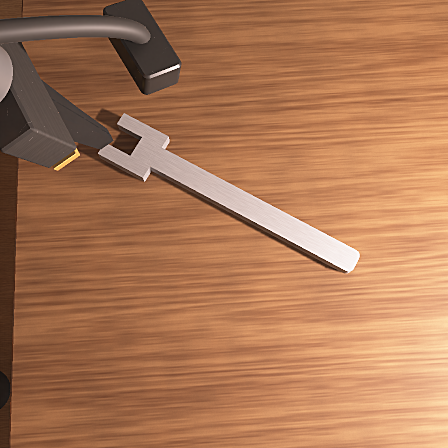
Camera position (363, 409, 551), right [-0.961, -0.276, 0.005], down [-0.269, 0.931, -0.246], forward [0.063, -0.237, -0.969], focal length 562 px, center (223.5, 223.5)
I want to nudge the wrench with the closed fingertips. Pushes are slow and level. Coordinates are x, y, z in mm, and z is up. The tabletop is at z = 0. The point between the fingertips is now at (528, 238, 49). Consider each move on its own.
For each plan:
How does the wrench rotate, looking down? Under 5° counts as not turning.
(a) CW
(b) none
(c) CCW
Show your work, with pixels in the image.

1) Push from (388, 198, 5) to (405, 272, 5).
Center of mass: (218, 192)
Path: (254, 156) to (218, 218)
Looking along the push, its line passes 13 mm left of the center of mass.
Pushing on the left turns it clockwise.
Answer: a

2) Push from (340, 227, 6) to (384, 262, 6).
Center of mass: (218, 192)
Path: (291, 194) to (240, 215)
Looking along the push, its line passes 31 mm left of the center of mass.
Pushing on the left turns it clockwise.
Answer: a

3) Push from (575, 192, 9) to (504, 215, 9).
Center of mass: (218, 192)
Path: (83, 104) to (141, 141)
The line of the push goes through the center of mass.
That leaves almost no lever to turn it.
Answer: b

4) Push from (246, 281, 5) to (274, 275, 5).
Center of mass: (218, 192)
Path: (370, 271) to (344, 257)
Looking along the push, its line passes 1 mm right of the center of mass.
That leaves almost no lever to turn it.
Answer: b

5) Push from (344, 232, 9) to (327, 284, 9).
Center of mass: (218, 192)
Path: (287, 197) to (291, 250)
Looking along the push, its line passes 69 mm left of the center of mass.
Pushing on the left turns it clockwise.
Answer: a
